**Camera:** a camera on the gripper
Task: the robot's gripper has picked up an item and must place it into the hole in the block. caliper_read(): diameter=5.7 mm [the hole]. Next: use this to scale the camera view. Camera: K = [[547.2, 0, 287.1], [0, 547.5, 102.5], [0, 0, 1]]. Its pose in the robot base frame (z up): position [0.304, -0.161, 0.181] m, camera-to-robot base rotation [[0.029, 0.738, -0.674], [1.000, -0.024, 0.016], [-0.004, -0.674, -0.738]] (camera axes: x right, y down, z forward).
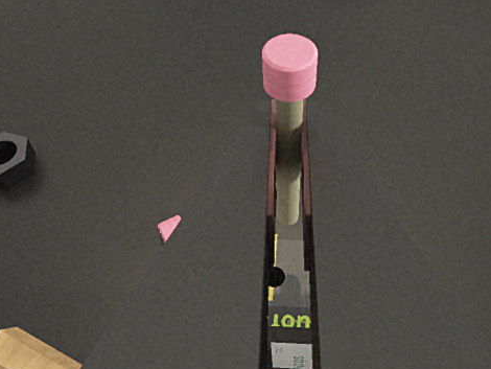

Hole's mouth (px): [274, 276]
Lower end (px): [287, 215]
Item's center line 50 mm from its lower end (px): [289, 60]
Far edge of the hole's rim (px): [274, 266]
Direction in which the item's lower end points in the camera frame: [-0.01, 0.68, 0.74]
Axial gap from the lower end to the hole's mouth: 21.2 mm
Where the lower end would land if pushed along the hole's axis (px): [288, 257]
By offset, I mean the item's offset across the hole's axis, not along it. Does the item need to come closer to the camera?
Yes.
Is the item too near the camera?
No
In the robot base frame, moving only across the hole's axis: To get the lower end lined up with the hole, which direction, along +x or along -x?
+x
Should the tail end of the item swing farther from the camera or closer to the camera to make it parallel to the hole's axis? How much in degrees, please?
0°
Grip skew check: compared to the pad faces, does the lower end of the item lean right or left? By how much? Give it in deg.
Left, 1°
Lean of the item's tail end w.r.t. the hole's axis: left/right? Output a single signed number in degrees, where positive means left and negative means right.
-1
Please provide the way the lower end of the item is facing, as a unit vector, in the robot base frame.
[0.00, -0.01, -1.00]
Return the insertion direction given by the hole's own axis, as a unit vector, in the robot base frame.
[0.00, 0.00, -1.00]
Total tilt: 1°
